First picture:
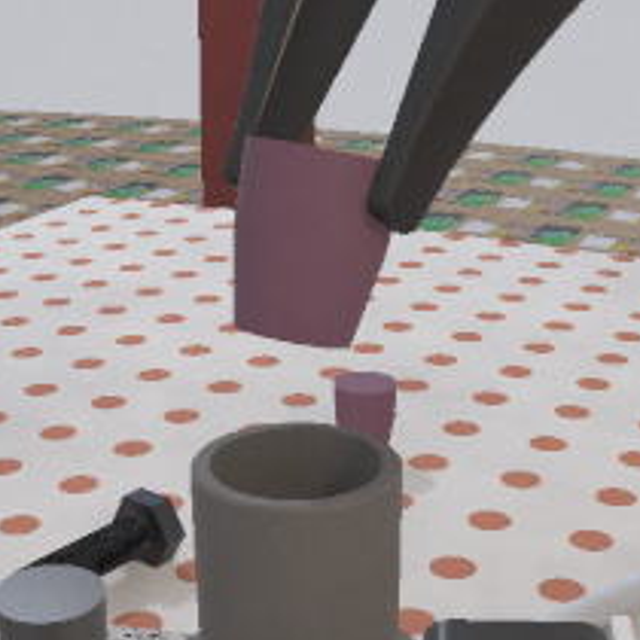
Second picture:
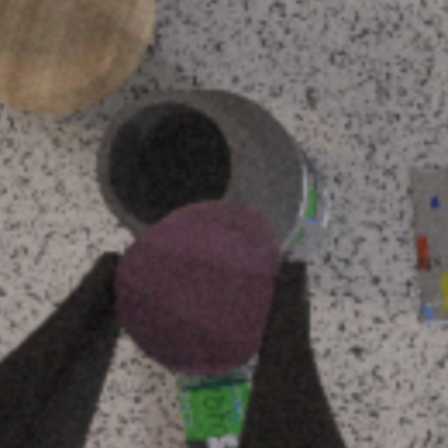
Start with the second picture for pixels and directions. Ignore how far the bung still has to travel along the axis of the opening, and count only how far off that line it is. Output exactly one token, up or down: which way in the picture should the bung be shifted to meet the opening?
up

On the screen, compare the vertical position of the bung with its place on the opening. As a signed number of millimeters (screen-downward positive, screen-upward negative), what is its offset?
+12.9 mm

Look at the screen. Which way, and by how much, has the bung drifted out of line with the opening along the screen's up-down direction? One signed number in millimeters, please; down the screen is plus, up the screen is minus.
+12.9 mm

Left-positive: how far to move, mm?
11.6 mm

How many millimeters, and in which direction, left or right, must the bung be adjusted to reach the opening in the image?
11.6 mm, left

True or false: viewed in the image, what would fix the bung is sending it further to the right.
False

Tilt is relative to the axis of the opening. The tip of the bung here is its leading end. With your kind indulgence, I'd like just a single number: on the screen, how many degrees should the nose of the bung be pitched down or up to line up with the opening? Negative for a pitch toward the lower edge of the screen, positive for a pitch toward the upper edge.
-16.6°

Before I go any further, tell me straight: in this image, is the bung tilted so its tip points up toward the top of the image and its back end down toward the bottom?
Yes

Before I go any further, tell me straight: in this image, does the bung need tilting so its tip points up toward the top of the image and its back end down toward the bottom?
No
